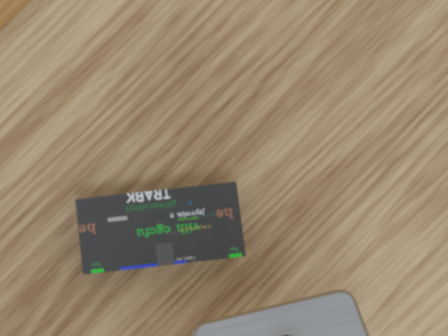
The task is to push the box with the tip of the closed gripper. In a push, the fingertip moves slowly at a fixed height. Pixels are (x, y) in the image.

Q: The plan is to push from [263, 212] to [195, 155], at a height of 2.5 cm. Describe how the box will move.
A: It slides, and turns counterclockwise by about 30° (seen from above).
